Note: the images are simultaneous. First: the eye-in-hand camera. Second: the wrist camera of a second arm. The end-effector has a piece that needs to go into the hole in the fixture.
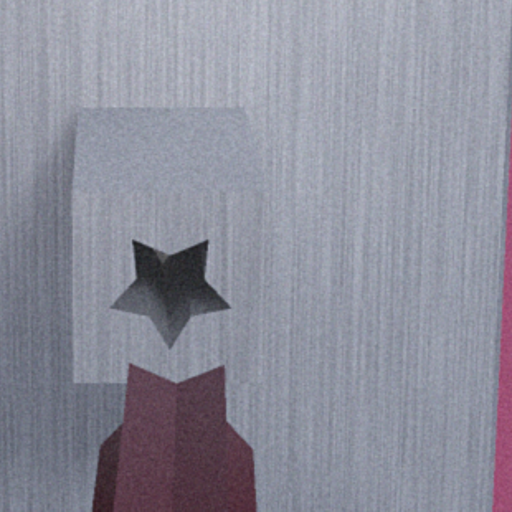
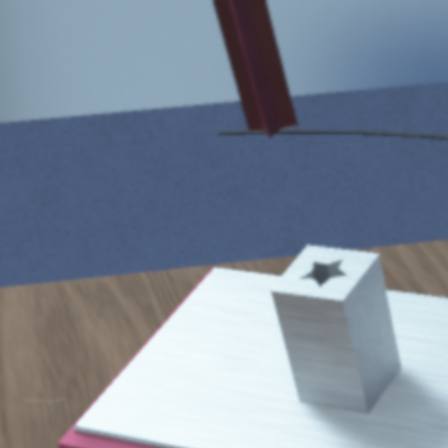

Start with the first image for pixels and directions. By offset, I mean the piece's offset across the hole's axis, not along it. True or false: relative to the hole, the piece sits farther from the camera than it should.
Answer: False
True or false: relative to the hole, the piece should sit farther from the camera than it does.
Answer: True
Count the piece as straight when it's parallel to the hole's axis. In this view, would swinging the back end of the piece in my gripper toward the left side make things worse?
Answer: Yes
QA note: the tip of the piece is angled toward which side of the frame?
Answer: Right
